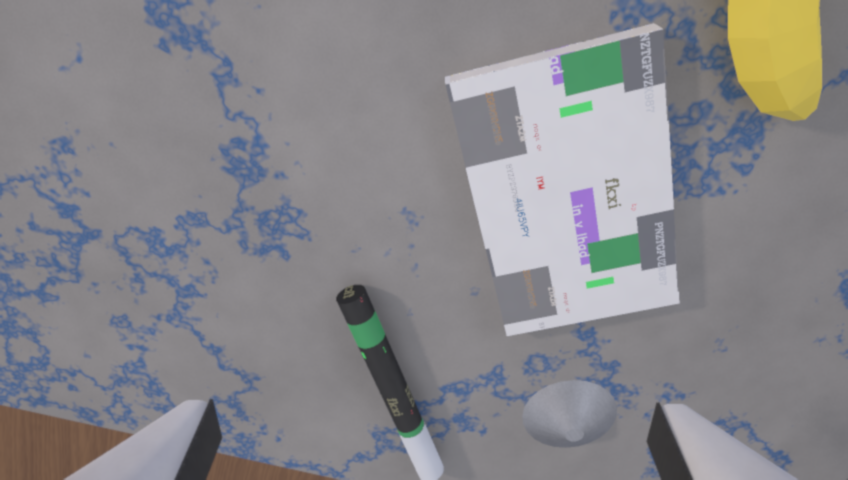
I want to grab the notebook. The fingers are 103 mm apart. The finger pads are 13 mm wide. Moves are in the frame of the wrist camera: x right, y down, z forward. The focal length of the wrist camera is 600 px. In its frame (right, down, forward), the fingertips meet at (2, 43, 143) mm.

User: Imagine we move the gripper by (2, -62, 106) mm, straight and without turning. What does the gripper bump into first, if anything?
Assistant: Nothing

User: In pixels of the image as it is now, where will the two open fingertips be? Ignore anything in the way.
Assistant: (310, 194) and (558, 194)

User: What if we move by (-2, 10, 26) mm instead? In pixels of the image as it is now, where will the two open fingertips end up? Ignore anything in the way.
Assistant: (243, 426) and (609, 429)

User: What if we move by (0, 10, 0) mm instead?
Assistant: (218, 461) and (650, 465)

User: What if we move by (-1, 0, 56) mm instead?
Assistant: (272, 368) and (584, 370)

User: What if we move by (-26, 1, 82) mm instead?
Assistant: (222, 356) and (497, 358)

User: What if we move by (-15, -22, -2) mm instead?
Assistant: (150, 327) and (587, 330)

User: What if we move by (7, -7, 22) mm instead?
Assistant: (269, 370) and (644, 372)

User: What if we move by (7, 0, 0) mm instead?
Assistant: (245, 418) and (678, 421)
